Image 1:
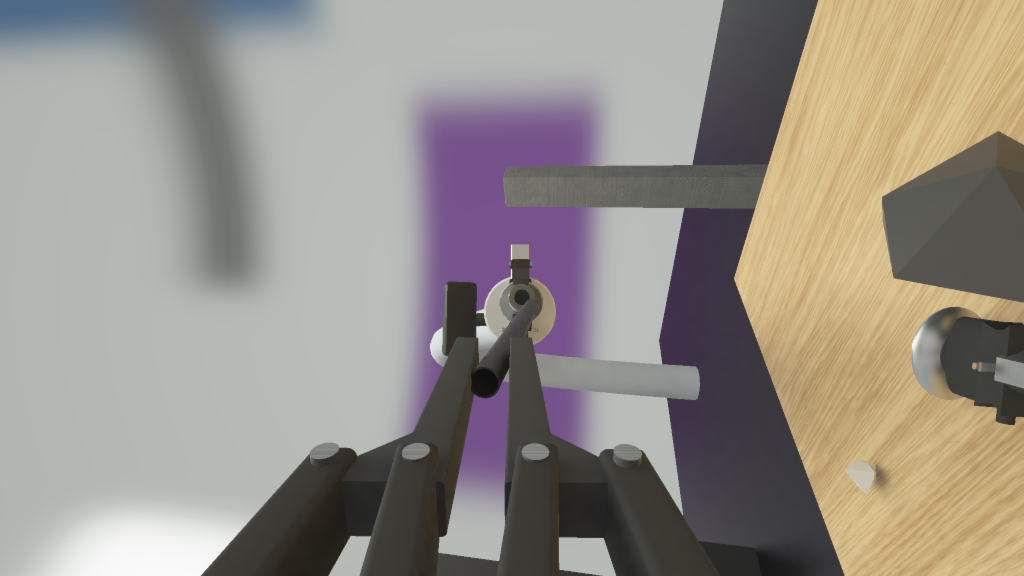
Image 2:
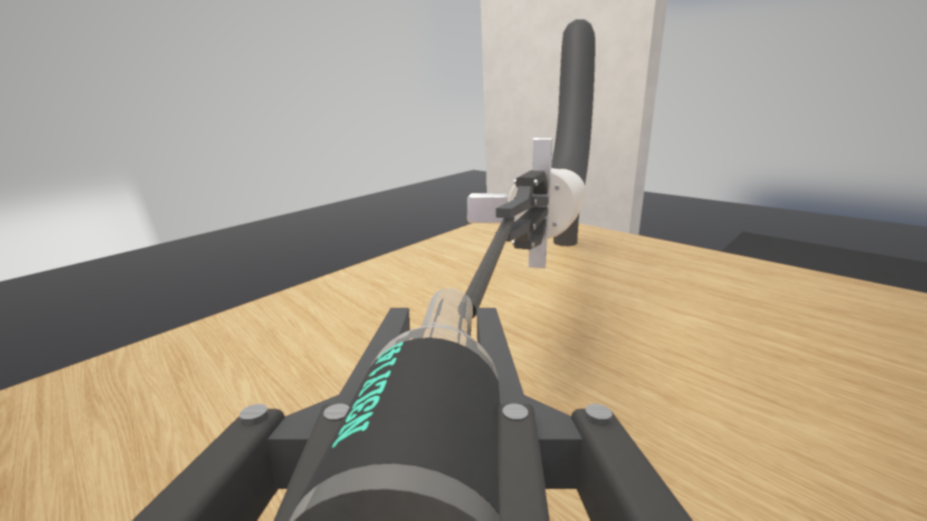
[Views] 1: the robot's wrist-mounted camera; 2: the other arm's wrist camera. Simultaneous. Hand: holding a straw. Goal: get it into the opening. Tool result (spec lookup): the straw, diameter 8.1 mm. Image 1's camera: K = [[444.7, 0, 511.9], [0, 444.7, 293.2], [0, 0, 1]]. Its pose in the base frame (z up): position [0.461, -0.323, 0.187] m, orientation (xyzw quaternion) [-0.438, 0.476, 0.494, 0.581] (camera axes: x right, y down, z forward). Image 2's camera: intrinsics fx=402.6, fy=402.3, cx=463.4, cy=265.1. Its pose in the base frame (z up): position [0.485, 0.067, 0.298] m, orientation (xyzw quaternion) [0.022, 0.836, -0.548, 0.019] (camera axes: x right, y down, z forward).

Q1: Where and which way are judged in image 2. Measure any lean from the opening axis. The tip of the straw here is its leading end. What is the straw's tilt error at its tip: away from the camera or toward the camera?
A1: The tip is off by 8° away from the camera.
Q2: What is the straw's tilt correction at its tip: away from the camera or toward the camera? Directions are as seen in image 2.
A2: The tip needs 8° toward the camera.
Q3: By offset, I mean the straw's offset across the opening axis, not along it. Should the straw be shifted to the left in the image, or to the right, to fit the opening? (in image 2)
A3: It should be shifted to the left.
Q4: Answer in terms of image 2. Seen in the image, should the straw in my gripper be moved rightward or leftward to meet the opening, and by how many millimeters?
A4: Leftward, 6 mm
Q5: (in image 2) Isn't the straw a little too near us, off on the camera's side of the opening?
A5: No
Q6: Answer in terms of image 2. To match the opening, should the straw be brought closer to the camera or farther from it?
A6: Closer
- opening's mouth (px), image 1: [521, 297]
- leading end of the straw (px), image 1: [532, 305]
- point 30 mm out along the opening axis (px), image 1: [522, 293]
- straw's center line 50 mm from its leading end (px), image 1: [523, 320]
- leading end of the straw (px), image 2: [467, 310]
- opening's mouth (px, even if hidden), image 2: [450, 308]
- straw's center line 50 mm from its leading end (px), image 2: [487, 265]
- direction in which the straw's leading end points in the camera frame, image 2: [-0.22, 0.36, -0.91]
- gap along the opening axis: 12 mm
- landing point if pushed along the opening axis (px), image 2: [466, 323]
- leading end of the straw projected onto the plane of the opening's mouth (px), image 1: [531, 306]
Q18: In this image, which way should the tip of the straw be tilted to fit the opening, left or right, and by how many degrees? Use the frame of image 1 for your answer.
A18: Left, 7 degrees
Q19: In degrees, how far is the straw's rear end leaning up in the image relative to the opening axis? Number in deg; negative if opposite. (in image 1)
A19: -10
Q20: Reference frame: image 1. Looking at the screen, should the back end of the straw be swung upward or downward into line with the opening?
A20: upward
